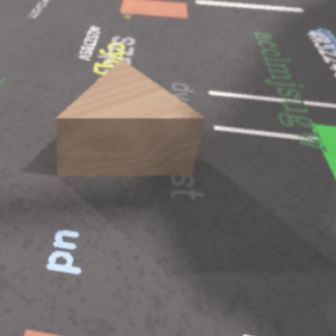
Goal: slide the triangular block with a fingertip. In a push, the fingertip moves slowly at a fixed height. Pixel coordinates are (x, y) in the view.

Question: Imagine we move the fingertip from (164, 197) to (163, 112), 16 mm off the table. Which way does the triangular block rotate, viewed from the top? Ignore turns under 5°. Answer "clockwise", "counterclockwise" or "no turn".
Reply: counterclockwise
